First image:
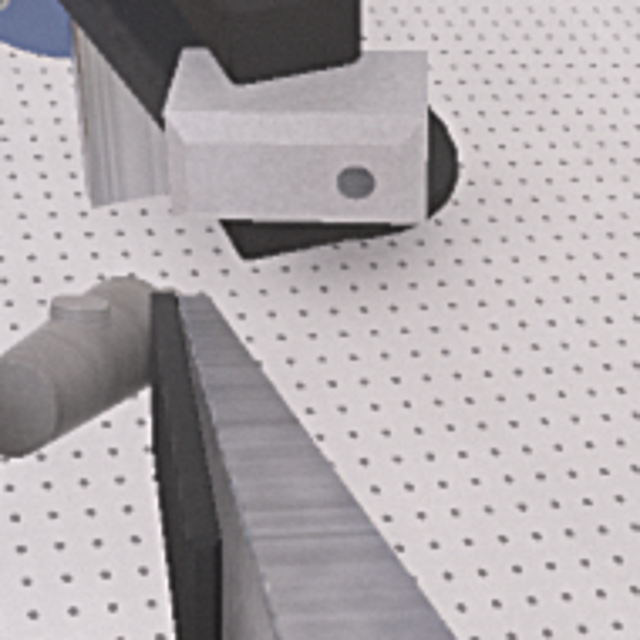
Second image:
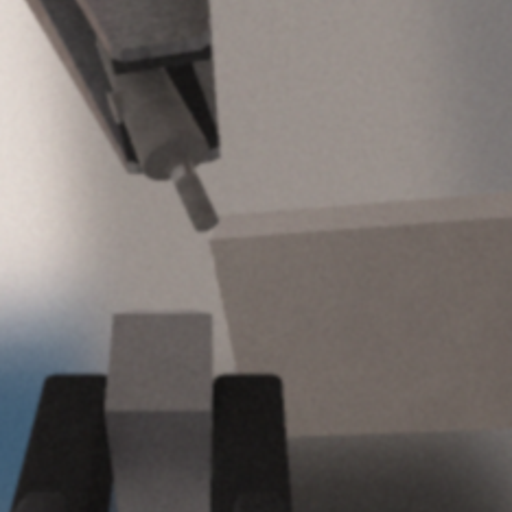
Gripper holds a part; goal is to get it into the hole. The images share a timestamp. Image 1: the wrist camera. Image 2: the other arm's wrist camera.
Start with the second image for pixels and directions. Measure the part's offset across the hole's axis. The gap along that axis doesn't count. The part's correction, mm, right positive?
-4.4 mm

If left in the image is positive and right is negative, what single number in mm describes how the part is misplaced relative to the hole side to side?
-4.4 mm

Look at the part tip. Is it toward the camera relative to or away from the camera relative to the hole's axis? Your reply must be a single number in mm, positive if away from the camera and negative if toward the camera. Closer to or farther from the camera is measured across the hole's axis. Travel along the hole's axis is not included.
-16.9

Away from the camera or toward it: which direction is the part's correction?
Away from the camera.

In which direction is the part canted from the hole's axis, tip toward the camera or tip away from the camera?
away

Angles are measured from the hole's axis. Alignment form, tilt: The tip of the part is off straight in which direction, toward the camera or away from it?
The tip is off straight by 9° away from the camera.
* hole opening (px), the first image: [355, 183]
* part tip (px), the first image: [169, 304]
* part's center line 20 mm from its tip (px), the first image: [92, 355]
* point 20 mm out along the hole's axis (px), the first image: [344, 302]
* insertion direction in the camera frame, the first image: [0.16, -0.49, 0.86]
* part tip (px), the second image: [207, 224]
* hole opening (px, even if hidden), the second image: [170, 382]
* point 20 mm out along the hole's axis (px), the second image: [175, 267]
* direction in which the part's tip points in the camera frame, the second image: [0.39, 0.73, -0.56]
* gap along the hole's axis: 14.2 mm
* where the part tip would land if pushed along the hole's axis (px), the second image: [205, 310]
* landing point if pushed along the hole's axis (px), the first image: [190, 222]

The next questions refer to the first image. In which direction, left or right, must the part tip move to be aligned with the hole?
right

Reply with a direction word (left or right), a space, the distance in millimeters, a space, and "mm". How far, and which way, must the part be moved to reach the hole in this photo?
right 15.4 mm
